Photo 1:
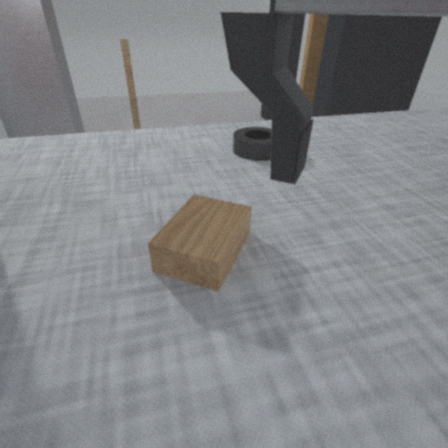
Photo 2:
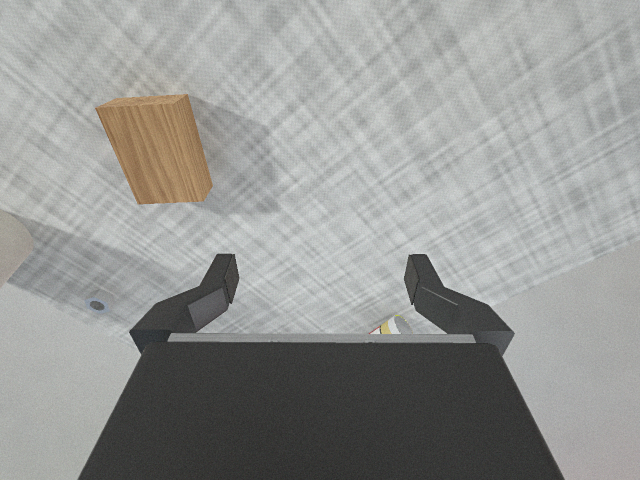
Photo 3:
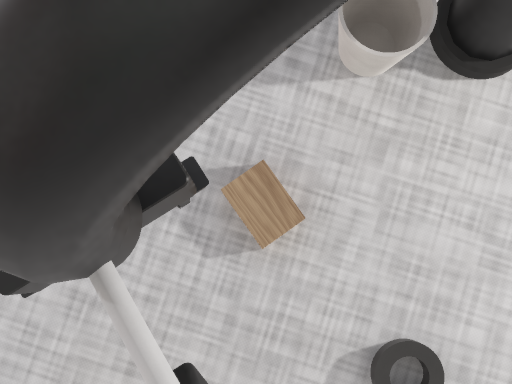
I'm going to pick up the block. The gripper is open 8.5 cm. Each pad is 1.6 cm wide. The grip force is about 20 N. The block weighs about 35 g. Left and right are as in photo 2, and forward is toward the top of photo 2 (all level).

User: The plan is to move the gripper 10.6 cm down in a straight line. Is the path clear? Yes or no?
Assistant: No
